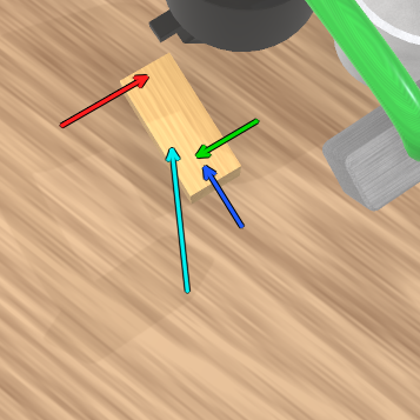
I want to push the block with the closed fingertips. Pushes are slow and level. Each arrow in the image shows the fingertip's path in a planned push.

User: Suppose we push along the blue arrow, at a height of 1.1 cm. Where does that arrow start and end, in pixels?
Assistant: From (241, 226) to (205, 167)

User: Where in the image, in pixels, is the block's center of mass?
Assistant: (180, 128)

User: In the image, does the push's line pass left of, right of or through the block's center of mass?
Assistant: Through it

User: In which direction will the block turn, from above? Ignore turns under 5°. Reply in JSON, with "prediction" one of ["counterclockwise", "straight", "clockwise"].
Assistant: {"prediction": "straight"}
